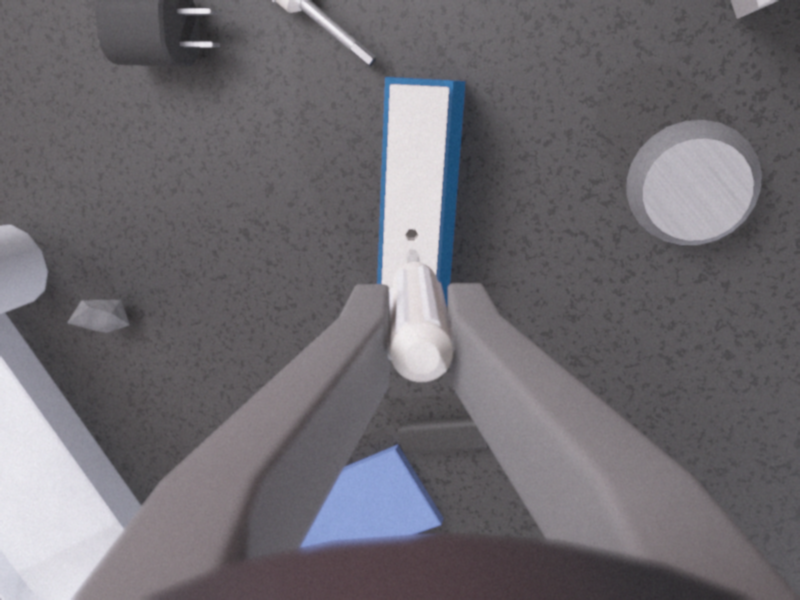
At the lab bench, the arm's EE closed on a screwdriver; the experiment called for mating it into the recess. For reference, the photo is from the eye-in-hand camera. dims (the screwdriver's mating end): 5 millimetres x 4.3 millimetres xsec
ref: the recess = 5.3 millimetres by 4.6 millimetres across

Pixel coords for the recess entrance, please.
(412, 235)
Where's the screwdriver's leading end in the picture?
(412, 255)
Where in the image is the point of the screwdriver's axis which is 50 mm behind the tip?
(416, 292)
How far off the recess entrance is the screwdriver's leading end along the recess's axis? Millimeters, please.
Can't tell exactly from nearly end-on: roughly 14 to 40 mm. A side view would settle it.
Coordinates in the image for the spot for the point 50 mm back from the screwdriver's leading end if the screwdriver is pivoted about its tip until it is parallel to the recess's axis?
(414, 301)
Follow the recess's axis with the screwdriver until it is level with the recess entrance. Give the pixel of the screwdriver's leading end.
(412, 242)
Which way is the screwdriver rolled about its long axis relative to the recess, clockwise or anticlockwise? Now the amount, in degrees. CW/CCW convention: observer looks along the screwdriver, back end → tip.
anticlockwise, 4°
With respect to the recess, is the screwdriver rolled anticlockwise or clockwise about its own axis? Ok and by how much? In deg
anticlockwise, 4°
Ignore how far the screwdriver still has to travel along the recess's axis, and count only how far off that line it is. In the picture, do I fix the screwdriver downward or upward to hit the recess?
Fix it upward in the picture.
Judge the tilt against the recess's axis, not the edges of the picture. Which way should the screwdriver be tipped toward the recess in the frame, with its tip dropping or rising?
rising
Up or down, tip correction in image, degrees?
Up 3°
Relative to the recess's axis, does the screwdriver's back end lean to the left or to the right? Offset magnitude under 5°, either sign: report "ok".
ok
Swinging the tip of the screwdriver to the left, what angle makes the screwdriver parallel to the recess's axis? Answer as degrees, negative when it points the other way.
-1
